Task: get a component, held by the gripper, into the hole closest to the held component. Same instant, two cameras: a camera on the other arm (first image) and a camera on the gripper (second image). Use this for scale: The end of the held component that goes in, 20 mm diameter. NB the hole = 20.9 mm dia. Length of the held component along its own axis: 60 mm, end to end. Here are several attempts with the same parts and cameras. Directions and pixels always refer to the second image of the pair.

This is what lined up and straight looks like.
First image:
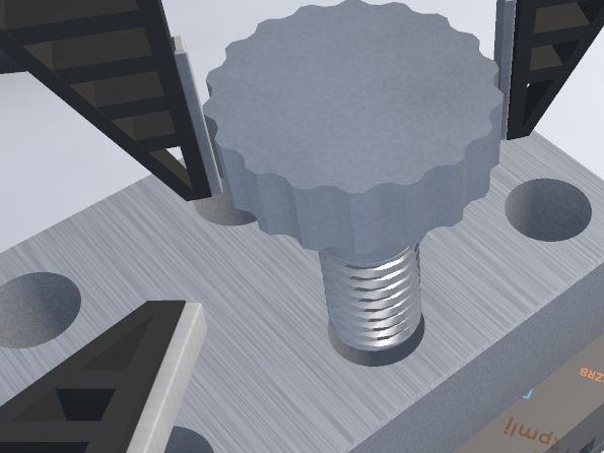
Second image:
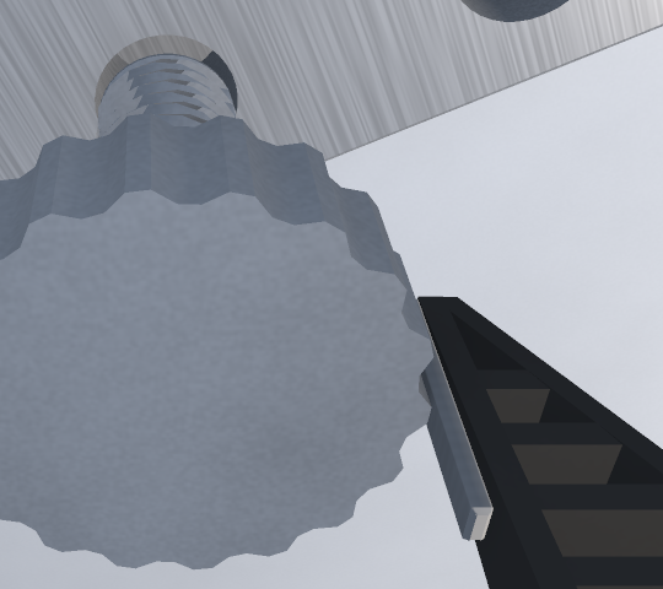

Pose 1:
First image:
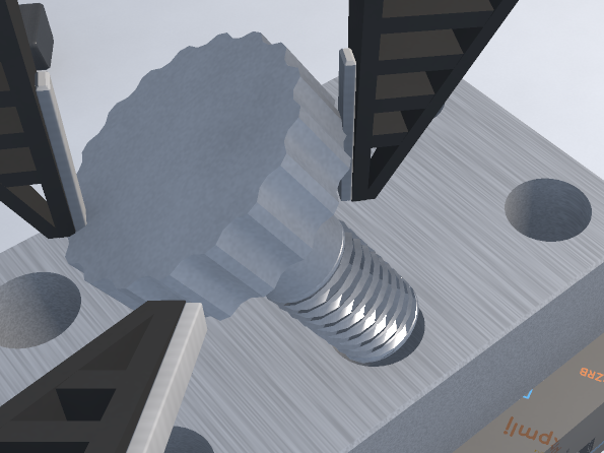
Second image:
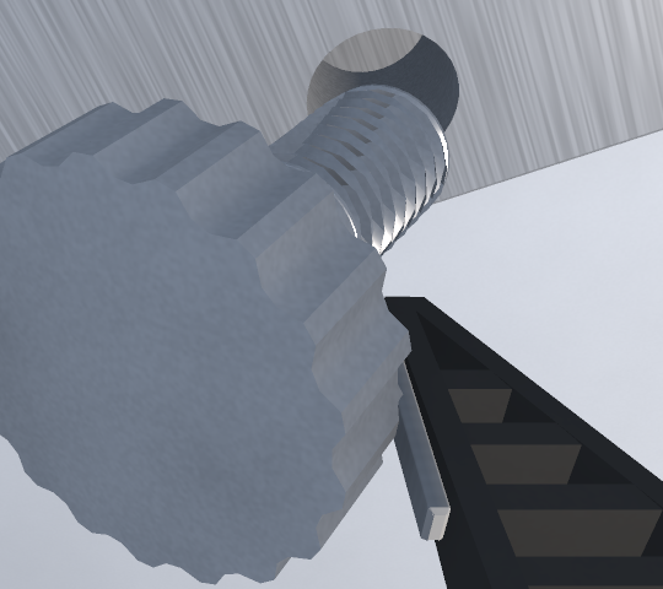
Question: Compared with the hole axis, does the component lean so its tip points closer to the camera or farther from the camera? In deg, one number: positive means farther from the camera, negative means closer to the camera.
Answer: 11
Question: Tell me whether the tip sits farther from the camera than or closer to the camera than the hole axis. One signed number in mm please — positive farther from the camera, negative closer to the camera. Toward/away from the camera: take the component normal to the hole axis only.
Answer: 4.0
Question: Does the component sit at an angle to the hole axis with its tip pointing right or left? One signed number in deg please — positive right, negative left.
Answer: 28
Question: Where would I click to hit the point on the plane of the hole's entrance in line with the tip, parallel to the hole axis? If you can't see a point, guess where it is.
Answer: (378, 126)
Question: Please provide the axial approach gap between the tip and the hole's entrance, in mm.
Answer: 7.3

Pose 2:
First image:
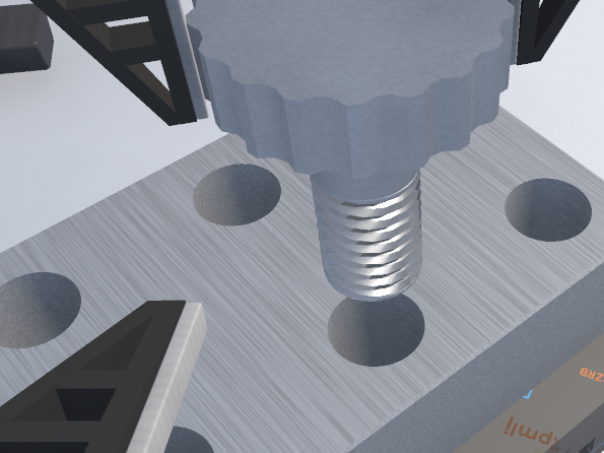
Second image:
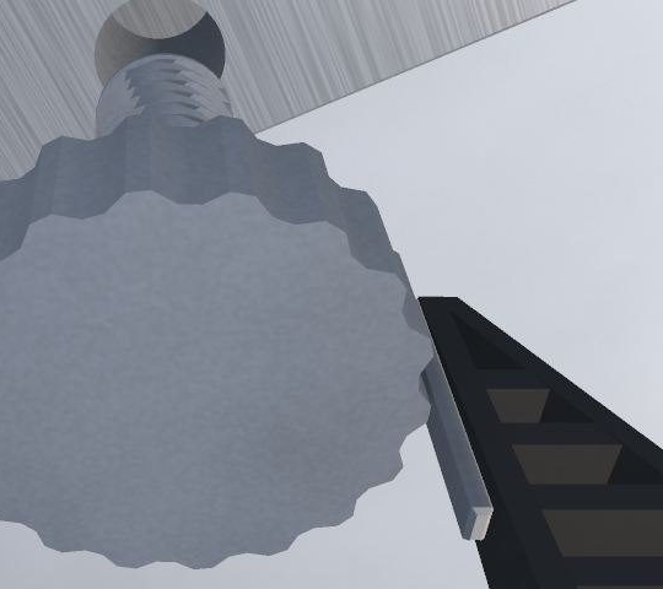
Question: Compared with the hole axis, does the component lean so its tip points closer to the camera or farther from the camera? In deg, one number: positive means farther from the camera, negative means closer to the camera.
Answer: 0
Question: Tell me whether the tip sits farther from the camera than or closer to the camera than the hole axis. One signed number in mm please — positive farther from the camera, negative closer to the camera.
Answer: 0.0
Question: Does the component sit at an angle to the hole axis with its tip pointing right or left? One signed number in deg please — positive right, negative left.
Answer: 0
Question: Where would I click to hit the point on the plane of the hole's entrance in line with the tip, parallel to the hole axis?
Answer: (162, 57)
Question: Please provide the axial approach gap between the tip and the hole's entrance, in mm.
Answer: 20.1

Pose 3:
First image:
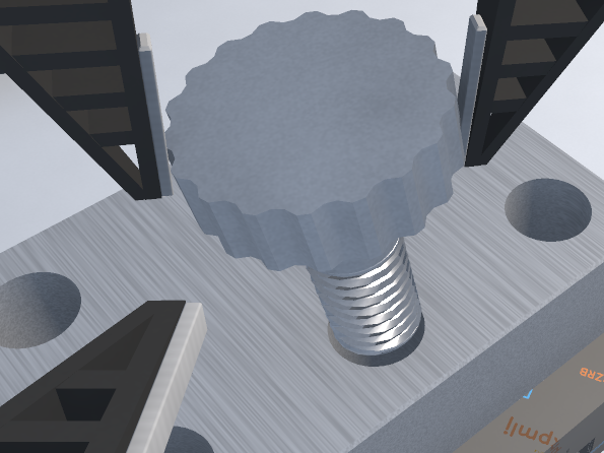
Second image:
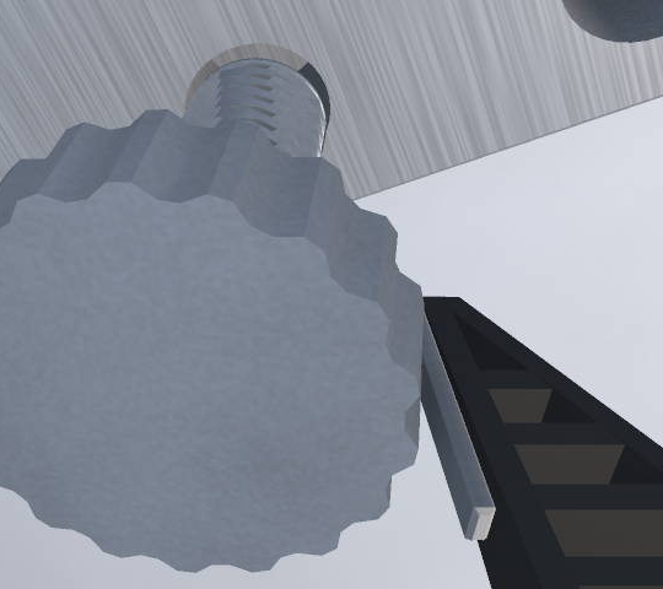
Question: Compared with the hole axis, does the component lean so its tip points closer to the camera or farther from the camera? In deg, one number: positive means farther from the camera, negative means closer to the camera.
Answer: 0
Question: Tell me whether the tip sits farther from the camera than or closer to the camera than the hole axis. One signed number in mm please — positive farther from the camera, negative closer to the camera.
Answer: 0.0
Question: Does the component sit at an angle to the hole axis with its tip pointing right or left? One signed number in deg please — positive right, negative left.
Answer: 8
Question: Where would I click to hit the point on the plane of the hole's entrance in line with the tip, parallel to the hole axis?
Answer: (258, 112)
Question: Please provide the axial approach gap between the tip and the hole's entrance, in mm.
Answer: 2.6

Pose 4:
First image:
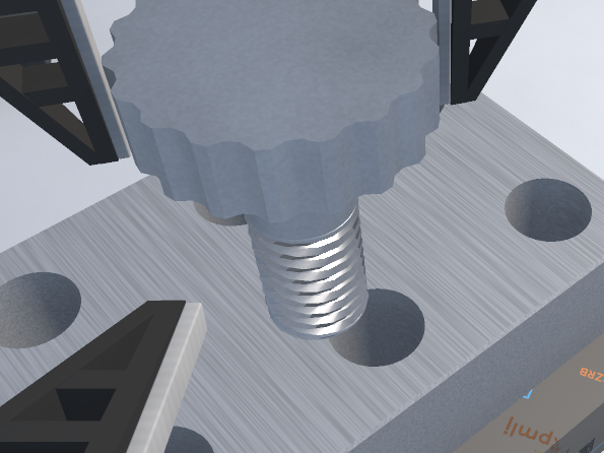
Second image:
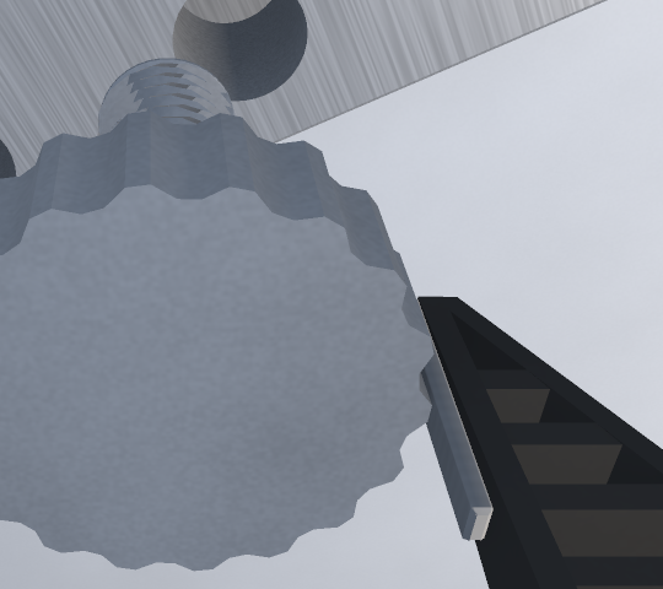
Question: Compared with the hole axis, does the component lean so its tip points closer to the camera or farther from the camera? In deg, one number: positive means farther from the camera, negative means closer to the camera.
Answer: 1
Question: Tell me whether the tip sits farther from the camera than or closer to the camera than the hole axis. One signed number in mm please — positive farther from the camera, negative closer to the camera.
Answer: 3.1
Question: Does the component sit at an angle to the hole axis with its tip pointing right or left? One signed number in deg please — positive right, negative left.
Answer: 0
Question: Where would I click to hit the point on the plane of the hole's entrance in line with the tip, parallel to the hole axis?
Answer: (165, 67)
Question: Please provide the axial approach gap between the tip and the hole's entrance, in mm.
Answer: 18.0

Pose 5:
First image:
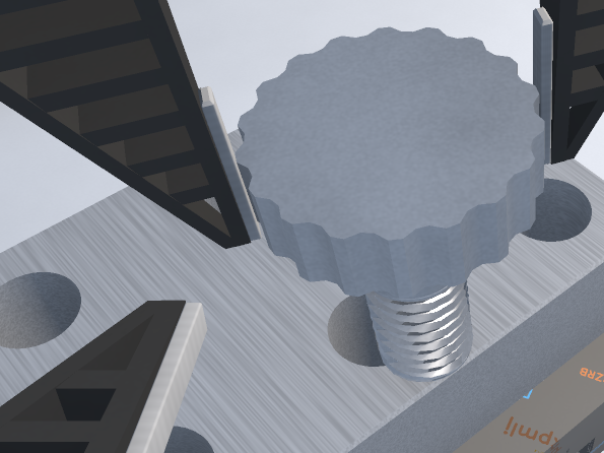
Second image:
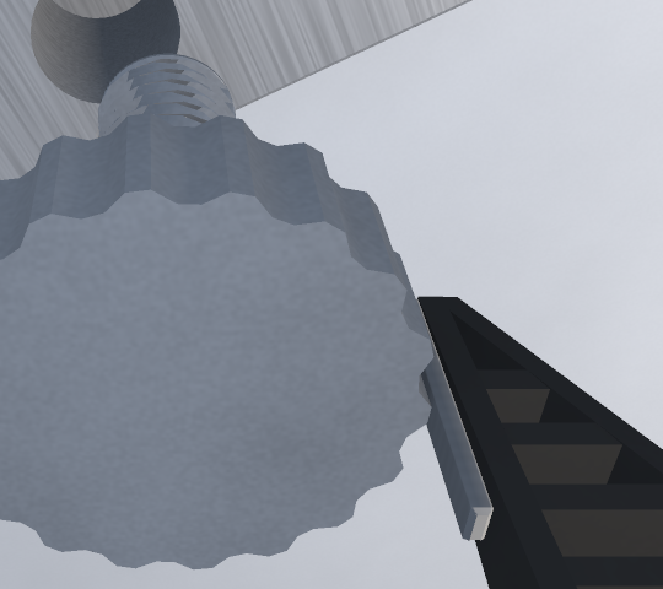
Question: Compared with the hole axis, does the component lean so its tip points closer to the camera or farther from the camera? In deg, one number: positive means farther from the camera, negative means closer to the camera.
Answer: 1
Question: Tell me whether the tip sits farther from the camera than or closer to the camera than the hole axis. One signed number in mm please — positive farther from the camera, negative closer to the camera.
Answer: 11.5
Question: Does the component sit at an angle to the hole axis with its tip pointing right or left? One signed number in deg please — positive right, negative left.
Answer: 5
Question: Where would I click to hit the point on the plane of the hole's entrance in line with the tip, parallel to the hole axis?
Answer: (163, 101)
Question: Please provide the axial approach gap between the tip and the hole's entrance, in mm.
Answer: 4.4
